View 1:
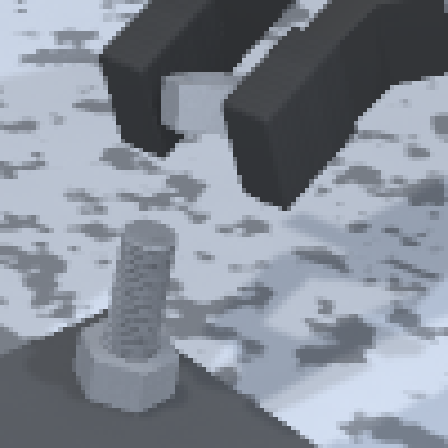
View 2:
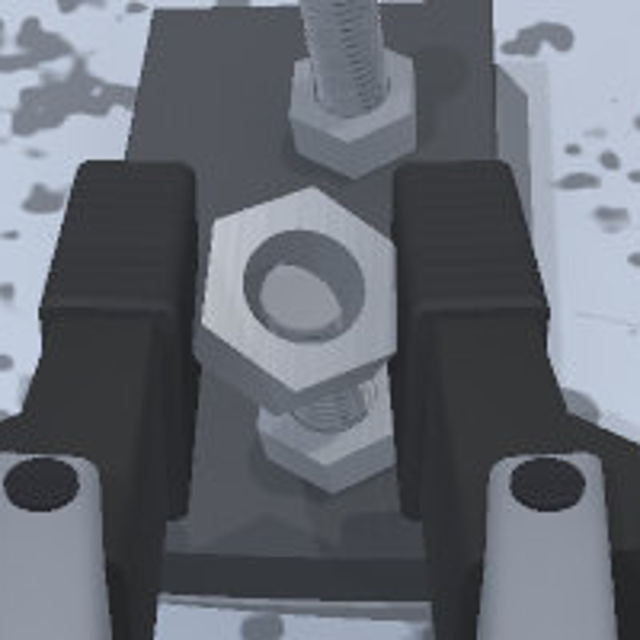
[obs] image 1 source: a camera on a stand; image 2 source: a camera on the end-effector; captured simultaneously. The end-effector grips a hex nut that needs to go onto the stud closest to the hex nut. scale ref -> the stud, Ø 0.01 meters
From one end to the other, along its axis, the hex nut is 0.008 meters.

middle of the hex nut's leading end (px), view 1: [212, 127]
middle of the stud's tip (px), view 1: [150, 233]
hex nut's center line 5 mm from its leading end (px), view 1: [213, 99]
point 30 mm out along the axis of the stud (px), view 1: [177, 85]
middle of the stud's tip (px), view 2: [306, 290]
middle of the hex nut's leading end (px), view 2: [284, 318]
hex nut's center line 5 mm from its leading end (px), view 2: [296, 300]
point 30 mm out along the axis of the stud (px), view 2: [265, 110]
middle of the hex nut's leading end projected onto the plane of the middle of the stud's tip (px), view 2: [307, 404]
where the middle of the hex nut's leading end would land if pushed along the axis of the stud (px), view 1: [197, 209]
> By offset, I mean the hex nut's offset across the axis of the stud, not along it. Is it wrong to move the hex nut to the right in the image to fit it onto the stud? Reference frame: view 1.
Yes
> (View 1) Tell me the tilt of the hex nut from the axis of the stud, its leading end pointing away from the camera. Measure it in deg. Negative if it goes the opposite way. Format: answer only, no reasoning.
-20
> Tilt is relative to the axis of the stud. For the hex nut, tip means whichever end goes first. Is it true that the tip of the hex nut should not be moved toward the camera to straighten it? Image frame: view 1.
Yes
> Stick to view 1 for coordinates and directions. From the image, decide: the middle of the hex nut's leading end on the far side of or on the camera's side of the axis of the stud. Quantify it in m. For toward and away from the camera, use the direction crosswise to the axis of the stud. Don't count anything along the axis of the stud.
far side, 0.0111 m
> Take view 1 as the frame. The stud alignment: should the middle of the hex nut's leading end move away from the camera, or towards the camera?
towards
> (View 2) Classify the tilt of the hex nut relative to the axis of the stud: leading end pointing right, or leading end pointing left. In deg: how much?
left, 16°
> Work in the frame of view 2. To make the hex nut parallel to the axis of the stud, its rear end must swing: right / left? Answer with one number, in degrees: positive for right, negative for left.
-16
